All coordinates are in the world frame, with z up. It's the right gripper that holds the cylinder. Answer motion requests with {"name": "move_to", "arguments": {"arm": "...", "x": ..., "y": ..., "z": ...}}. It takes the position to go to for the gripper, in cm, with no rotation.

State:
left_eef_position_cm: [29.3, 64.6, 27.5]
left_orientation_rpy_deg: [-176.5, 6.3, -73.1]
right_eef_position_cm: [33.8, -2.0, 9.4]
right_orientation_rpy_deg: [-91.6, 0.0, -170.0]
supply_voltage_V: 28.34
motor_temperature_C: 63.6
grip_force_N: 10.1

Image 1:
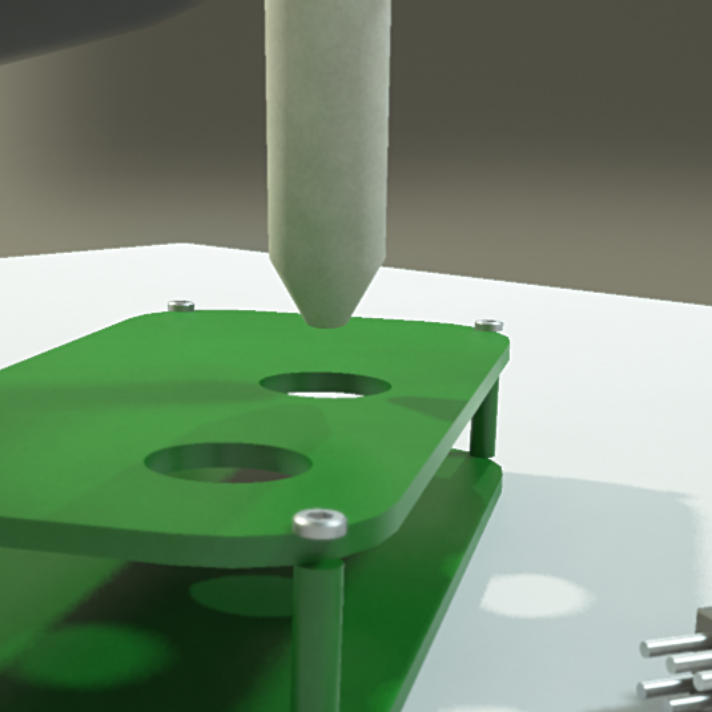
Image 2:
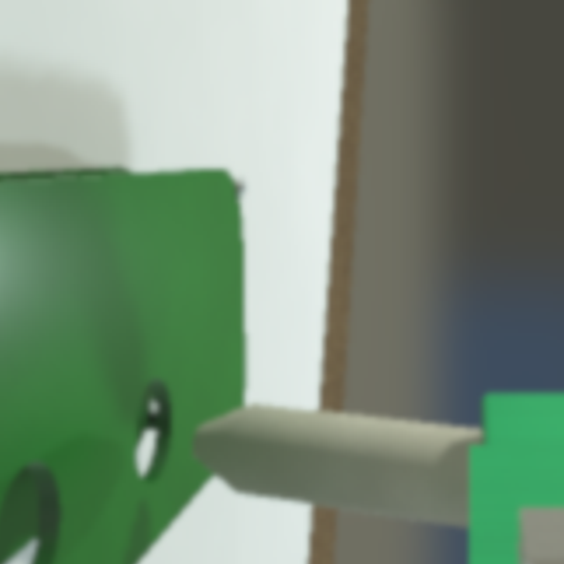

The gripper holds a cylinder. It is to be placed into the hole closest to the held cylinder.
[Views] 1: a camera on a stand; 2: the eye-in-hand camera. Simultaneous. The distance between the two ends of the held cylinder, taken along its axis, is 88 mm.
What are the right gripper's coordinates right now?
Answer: [33.8, -2.0, 9.4]
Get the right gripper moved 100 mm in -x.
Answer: {"name": "move_to", "arguments": {"arm": "right", "x": 23.8, "y": -2.0, "z": 9.4}}
